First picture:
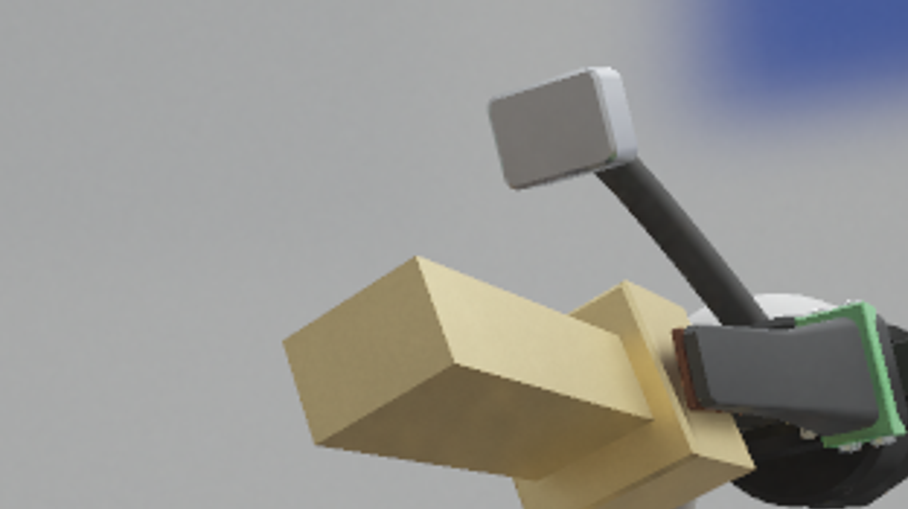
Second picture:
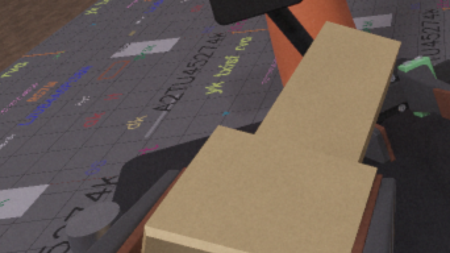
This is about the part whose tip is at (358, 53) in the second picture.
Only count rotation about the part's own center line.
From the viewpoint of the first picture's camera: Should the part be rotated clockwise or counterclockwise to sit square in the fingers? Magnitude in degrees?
13° clockwise

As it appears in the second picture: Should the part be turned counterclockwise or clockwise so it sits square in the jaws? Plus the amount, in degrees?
13° counterclockwise

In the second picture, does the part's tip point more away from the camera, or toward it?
away

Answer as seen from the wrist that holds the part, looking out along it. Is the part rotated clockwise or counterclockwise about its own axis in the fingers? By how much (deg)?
13° clockwise
